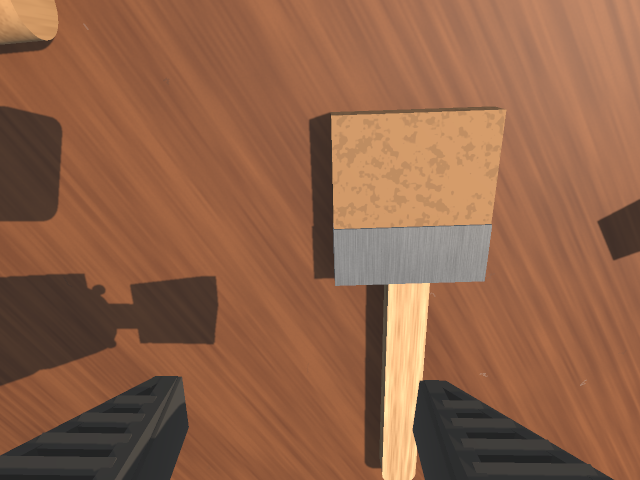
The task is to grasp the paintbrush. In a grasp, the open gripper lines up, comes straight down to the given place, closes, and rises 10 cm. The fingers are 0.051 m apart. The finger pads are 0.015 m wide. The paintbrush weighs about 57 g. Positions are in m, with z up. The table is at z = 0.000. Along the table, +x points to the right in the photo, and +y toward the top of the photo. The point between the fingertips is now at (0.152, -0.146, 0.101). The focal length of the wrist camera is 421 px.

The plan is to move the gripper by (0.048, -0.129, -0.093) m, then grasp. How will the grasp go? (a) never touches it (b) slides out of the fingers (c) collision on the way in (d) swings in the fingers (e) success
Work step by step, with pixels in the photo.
Open fingertips: (354, 458) and (448, 459)
Their height above the table: 0.009 m
Way in: clear.
The fingers overlap it by 0.003 m from their tips.
Width at the pads: 0.018 m
Once gripped, the pads press on it head-on.
Weight: about 57 g
Center of mass: (406, 275), 0.111 m horizontally from the middle of where it's gripped
The pads can hold that.
Answer: e
